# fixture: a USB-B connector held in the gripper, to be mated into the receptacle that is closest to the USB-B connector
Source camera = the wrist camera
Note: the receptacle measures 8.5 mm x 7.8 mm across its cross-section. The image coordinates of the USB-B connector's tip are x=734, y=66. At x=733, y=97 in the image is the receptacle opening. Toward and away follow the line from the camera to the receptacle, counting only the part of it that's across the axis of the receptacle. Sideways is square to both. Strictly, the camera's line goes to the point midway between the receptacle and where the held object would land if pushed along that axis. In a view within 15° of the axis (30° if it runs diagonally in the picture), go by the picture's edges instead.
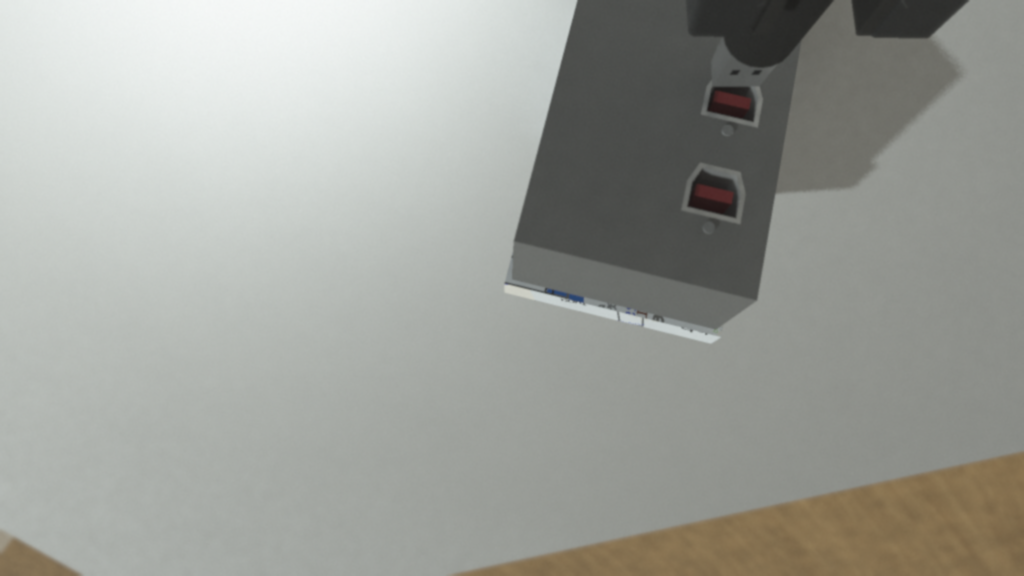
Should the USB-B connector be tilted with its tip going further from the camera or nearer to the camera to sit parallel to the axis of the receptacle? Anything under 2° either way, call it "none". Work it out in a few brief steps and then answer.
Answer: If it were straight, the USB-B connector would be seen about 36° from end-on
It's seen about 29° from end-on
Its rear end leans 36 - 29 = 7° nearer to the camera, so its tip points further from the camera
So: Nearer
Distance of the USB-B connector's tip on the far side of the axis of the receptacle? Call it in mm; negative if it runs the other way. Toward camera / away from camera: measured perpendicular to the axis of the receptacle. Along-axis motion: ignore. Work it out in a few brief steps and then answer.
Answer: Tip at x=734, y=66, receptacle at x=733, y=97
Gap along the axis ≈ 6.0 mm
Pushed straight in, it lands at x=724, y=84
Its miss has a component of 6.9 px further from the camera
Scale that way ≈ 5.0 px/mm
Offset = 6.9 / 5.0 = 1.4 mm
So: 1.4
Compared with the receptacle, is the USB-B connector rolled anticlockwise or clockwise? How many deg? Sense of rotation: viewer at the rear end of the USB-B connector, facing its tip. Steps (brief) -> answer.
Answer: Across its tip, its midline runs from x=710, y=66 to x=758, y=66
Matched to the receptacle, that would run from x=711, y=61 to x=757, y=71
So it's rolled about 14° anticlockwise
So: 14° anticlockwise
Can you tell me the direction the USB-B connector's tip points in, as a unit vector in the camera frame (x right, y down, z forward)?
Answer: [0.00, 0.14, 0.99]
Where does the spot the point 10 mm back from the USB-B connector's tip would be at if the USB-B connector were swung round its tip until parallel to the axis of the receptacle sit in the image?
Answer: x=754, y=31
